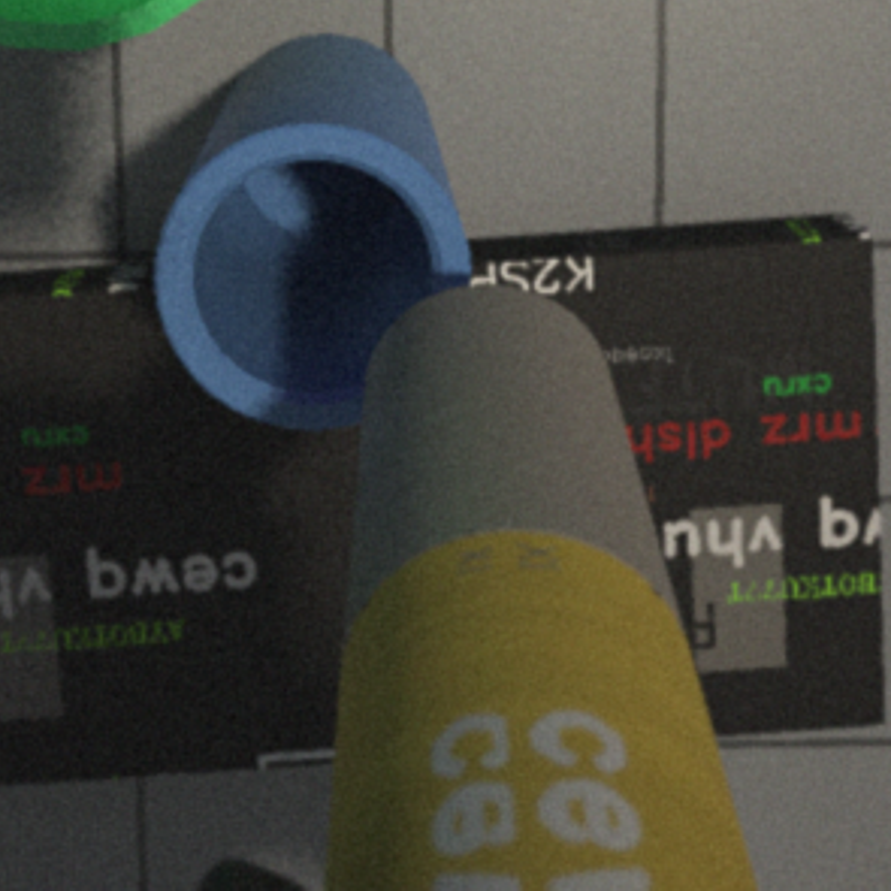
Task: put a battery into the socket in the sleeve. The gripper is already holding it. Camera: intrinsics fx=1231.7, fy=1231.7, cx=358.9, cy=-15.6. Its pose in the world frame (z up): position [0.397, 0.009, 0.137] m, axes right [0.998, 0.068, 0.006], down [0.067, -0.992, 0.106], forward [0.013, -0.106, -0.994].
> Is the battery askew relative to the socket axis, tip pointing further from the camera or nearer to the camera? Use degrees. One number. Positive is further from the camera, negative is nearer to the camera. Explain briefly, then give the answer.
If it were straight, the battery would be seen about 25° from end-on
It's seen about 31° from end-on
Its back end leans 31 - 25 = 6° further from the camera, so its tip points nearer to the camera
Answer: -6

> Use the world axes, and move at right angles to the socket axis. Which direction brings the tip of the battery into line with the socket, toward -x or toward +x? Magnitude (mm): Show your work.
Move to the right ≈ -14.3 mm, along [0.99, 0.16, 0.00]
Move further from the camera ≈ -9.0 mm, along [0.16, -0.99, 0.00]
x: -14.3 × 0.99 + -9.0 × 0.16 = -15.6 mm
Answer: -x, 15.6 mm

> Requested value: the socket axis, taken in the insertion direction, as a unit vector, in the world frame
[0.00, 0.00, -1.00]

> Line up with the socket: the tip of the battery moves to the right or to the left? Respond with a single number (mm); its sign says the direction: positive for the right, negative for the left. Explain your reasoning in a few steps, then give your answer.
Tip at (487, 395), socket at (313, 280)
Gap along the axis ≈ 7.2 mm
Pushed straight in, it lands at (478, 361)
Its miss has a component of 157.5 px to the right
Scale that way ≈ 11.04 px/mm
Offset = 157.5 / 11.04 = 14.3 mm
Answer: -14.3

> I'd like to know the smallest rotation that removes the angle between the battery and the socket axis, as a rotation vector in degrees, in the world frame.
[-6, 3, 0]

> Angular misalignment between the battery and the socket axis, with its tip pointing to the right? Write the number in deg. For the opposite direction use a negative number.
4

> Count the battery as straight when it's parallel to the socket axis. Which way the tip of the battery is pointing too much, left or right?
It points too much to the right.

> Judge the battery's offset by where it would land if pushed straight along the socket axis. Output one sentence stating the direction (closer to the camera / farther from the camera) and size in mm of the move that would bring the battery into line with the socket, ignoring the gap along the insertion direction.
Move it 9.0 mm closer to the camera.

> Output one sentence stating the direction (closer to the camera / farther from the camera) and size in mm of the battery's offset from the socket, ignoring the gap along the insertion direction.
The battery is 9.0 mm farther from the camera.
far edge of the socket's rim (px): (324, 395)
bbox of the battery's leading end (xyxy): [364, 282, 611, 504]
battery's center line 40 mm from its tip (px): (527, 799)
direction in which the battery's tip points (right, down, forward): [0.05, -0.21, 0.98]
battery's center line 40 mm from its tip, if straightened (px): (569, 727)
